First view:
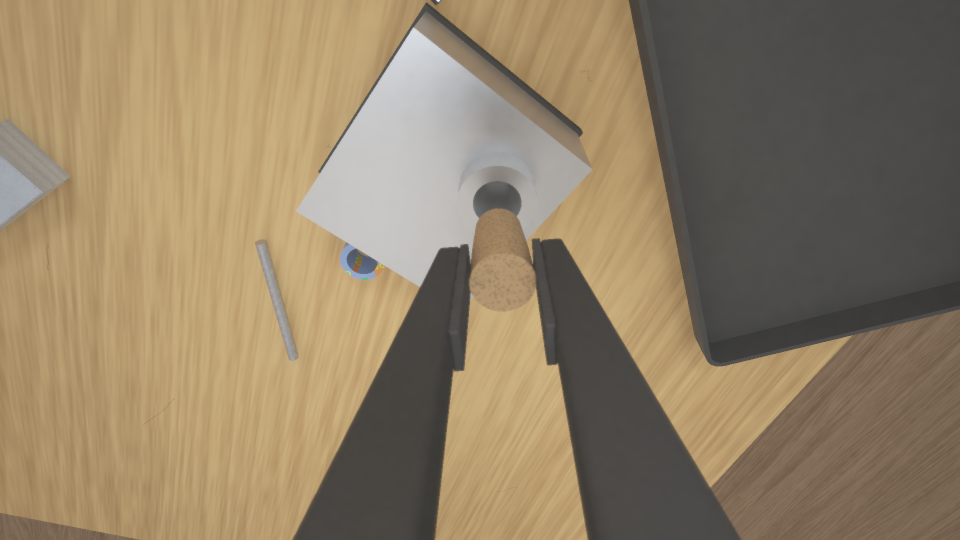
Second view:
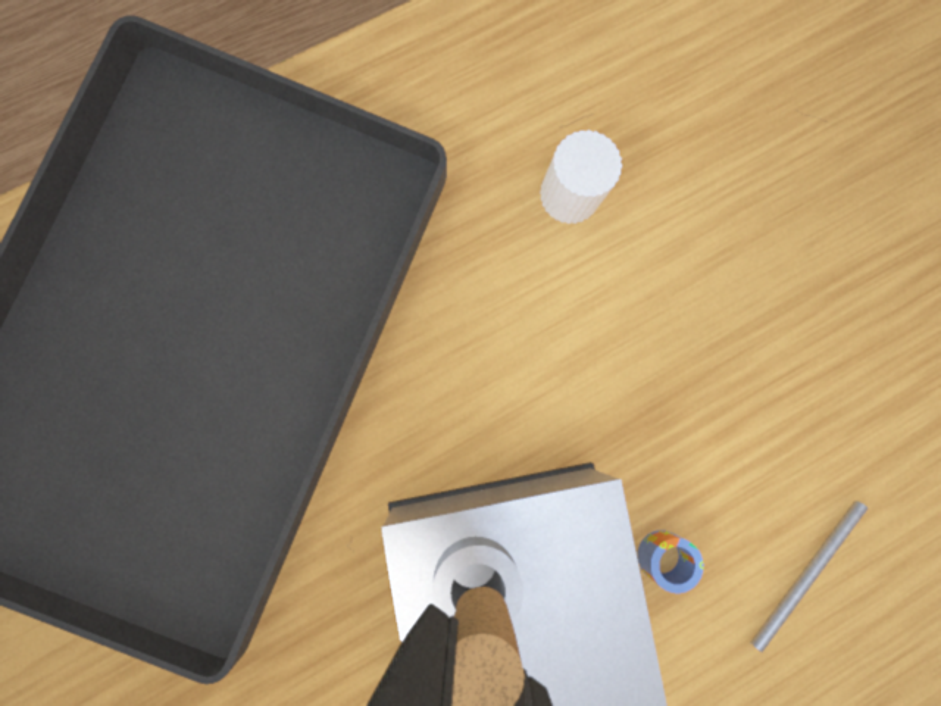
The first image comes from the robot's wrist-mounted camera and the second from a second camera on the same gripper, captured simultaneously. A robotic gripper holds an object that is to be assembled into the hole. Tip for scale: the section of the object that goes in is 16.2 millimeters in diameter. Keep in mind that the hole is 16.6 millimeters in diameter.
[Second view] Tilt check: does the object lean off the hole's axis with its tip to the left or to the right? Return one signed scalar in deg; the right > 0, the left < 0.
+4.0
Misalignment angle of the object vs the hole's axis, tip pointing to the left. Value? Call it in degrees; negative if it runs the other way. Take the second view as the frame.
-4.0
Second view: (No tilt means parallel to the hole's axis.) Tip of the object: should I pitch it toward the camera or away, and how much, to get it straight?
Away, 1.5°
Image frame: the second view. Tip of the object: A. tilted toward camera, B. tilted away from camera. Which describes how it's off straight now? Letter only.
A
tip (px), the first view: (498, 229)
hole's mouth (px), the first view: (497, 203)
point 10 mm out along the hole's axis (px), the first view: (497, 217)
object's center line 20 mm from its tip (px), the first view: (500, 259)
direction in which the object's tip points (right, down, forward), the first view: [0.00, -0.48, 0.88]
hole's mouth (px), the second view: (478, 592)
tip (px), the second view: (481, 613)
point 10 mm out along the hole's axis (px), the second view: (480, 603)
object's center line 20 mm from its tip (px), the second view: (482, 647)
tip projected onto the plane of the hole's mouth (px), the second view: (477, 592)
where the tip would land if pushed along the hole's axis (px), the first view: (497, 203)
